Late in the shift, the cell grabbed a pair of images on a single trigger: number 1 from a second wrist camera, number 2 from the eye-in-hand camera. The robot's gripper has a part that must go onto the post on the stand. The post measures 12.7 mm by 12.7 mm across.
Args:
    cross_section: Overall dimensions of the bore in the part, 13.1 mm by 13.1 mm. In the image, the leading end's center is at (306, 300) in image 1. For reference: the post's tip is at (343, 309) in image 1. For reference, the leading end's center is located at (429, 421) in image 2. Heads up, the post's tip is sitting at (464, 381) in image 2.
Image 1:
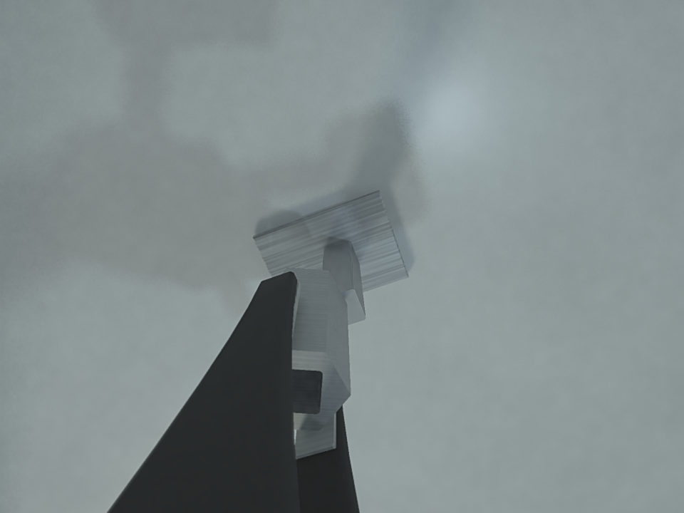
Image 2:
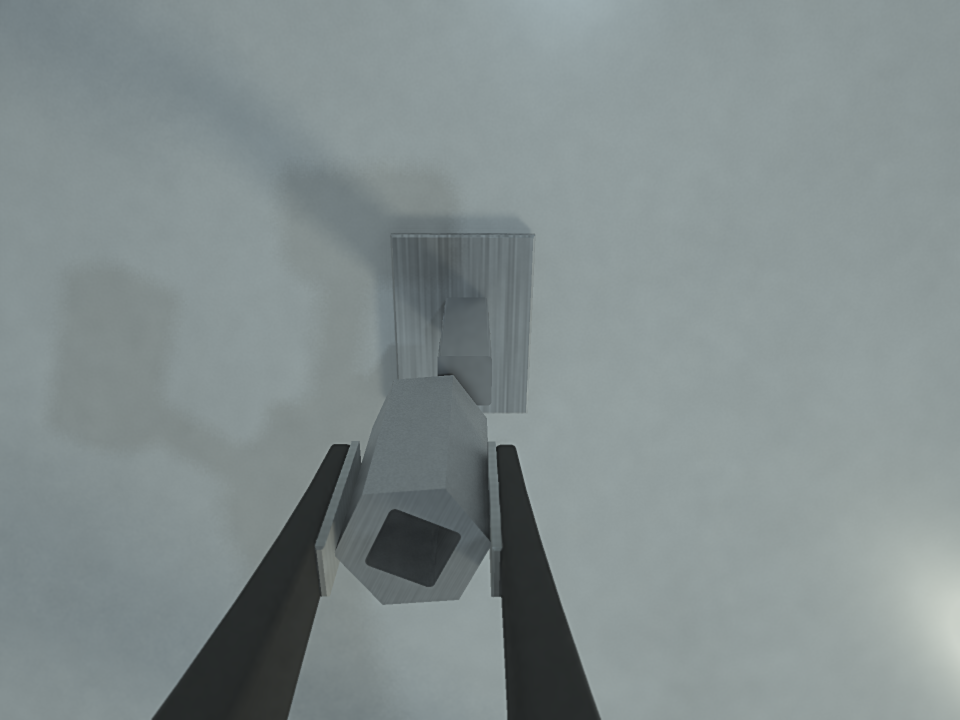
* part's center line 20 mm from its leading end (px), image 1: (302, 333)
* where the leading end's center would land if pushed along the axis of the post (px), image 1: (306, 298)
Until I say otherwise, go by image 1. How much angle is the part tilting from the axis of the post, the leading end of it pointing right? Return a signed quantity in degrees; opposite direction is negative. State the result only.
0
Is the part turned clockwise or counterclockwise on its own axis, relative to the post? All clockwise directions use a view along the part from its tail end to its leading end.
clockwise
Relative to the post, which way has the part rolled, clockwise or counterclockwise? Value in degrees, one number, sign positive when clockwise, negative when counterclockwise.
25
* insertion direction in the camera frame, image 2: [0.00, -0.40, 0.92]
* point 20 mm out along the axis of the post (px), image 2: (463, 421)
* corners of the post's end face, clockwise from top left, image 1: (318, 300), (354, 288), (366, 319), (332, 330)
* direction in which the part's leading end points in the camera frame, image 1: [0.00, -0.40, 0.92]
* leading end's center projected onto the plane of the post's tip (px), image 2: (430, 418)
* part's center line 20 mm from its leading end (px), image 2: (423, 467)
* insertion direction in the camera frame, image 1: [0.00, -0.40, 0.92]
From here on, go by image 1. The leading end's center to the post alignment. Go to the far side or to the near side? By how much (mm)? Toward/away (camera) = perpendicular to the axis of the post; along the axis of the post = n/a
3.6 mm to the far side
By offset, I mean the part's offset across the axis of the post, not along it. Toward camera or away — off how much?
3.6 mm toward the camera.
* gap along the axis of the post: 1.6 mm
